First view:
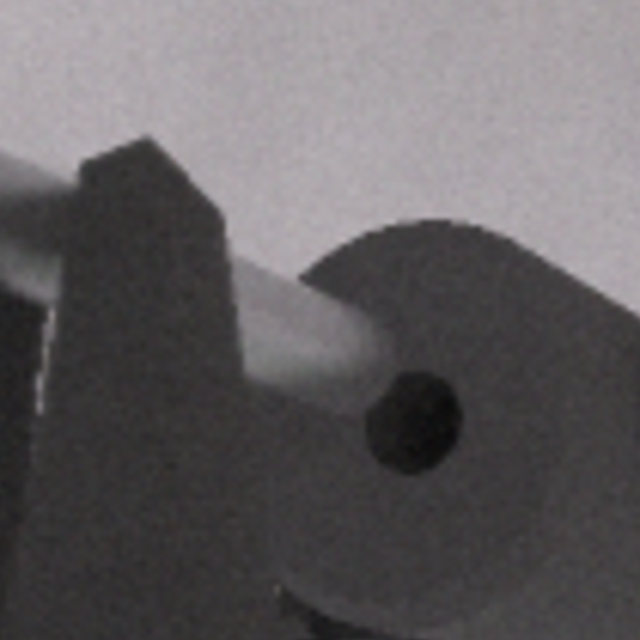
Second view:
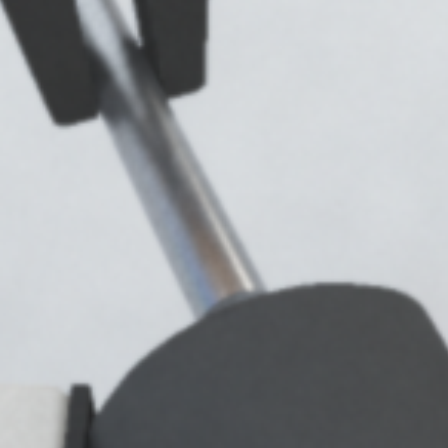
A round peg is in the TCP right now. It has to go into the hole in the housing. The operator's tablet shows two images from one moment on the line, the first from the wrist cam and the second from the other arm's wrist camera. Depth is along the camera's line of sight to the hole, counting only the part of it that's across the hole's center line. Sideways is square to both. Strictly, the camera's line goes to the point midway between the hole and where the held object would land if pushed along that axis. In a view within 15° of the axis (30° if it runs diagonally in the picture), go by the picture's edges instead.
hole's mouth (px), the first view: [412, 422]
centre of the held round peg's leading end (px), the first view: [351, 363]
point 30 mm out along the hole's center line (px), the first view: [248, 358]
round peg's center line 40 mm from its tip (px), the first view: [84, 255]
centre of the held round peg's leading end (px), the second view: [236, 315]
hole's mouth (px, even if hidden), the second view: [273, 374]
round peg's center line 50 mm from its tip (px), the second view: [105, 47]
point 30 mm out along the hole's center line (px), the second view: [182, 180]
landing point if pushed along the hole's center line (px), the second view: [272, 390]
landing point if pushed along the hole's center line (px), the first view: [406, 386]

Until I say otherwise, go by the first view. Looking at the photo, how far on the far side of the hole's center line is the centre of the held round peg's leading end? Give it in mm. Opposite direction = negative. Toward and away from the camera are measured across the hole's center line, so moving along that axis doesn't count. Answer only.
2

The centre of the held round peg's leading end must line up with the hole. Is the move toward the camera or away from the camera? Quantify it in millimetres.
toward, 2 mm

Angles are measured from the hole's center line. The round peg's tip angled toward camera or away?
toward

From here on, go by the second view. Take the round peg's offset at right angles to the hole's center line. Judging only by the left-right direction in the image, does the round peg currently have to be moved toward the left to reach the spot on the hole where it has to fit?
No

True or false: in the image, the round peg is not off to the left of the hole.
False
